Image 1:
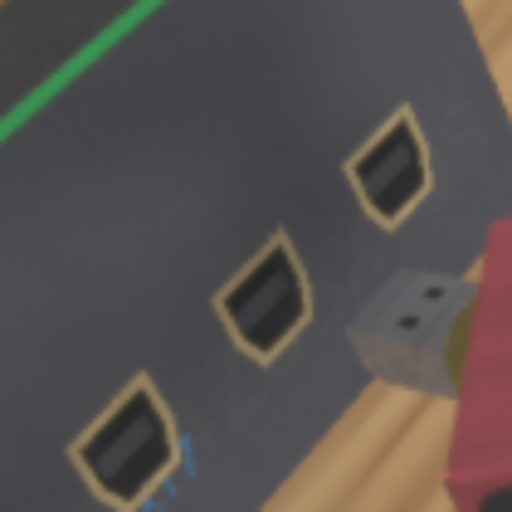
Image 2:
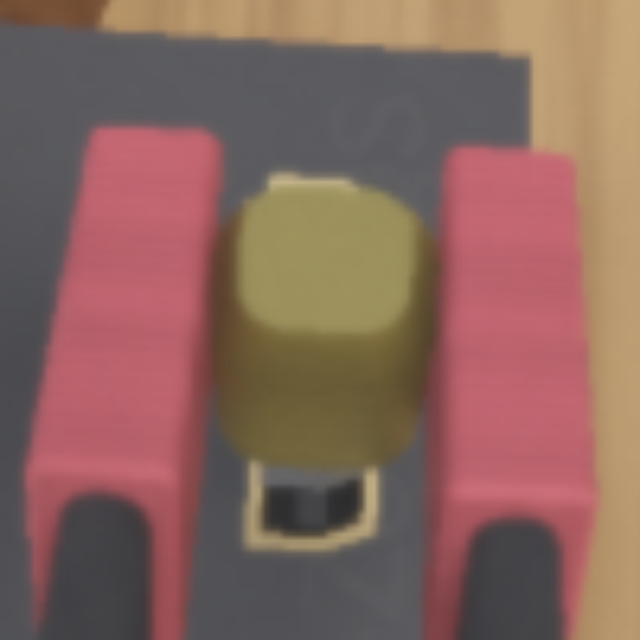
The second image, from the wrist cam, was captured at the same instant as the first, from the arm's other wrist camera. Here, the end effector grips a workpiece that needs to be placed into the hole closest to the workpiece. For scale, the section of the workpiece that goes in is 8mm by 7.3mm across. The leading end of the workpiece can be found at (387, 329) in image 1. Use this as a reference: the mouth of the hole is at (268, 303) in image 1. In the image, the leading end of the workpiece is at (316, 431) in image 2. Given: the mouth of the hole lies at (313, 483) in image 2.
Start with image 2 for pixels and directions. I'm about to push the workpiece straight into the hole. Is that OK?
Yes. It's lined up and straight, so push it straight in.
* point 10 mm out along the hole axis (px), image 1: (346, 321)
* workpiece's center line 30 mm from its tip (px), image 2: (323, 296)
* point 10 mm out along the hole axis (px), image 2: (315, 450)
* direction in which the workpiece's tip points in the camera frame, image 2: [-0.02, 0.48, 0.88]
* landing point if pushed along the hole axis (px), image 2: (313, 482)
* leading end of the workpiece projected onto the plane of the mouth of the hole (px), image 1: (269, 302)
